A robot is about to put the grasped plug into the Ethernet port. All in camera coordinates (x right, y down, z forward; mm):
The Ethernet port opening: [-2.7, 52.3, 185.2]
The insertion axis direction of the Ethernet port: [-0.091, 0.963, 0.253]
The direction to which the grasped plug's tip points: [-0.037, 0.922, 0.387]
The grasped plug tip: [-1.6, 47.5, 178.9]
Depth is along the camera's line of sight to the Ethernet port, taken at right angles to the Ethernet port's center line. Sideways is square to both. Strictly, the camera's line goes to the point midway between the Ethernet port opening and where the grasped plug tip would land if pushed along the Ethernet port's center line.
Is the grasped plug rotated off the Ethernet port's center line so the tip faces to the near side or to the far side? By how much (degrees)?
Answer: 8° to the far side
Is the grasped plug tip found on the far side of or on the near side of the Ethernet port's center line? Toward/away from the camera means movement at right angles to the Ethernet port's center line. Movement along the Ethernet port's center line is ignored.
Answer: near side
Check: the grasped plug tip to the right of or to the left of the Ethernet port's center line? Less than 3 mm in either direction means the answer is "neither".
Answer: neither
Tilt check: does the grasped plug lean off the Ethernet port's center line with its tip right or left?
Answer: right
